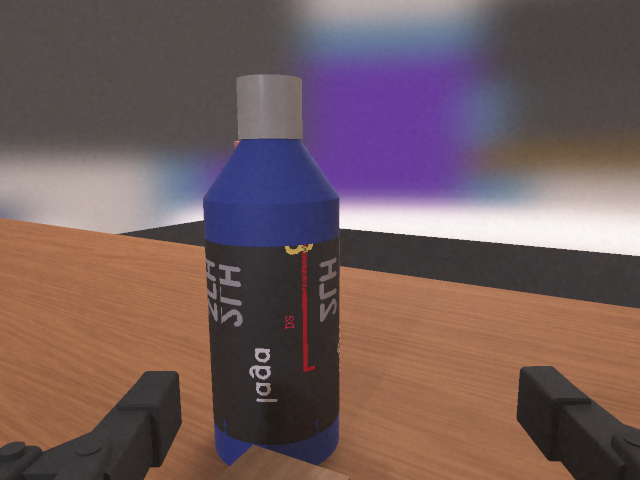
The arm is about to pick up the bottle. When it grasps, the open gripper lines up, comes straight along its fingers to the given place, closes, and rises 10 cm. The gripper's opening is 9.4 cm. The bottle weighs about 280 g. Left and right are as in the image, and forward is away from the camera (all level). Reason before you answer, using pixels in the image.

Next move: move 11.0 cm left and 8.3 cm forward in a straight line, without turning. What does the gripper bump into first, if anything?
Path of the gripper's tip: (350, 396) to (95, 304)
Height above the table: 7.0 cm to 7.0 cm
After 9.9 cm, a finger hits the bottle at (265, 339).
Answer: The bottle
